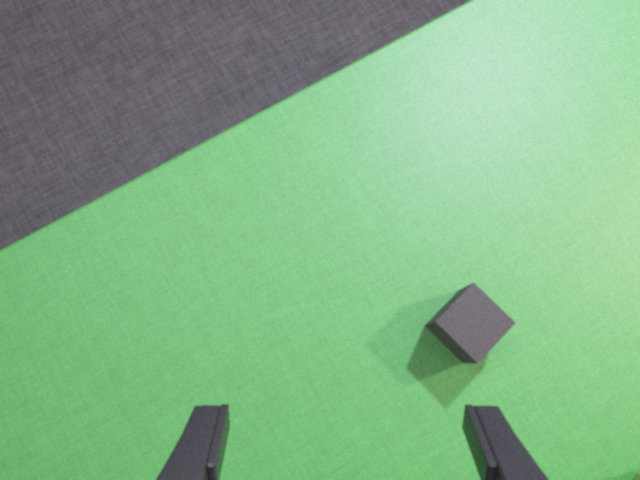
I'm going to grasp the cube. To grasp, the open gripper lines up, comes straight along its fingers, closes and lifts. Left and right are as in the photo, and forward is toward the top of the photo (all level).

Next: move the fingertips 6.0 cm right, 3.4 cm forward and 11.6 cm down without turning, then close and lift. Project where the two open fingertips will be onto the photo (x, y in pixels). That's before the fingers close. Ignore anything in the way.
[392, 317] and [518, 318]

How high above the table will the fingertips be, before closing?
2.5 cm

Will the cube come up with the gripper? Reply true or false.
true
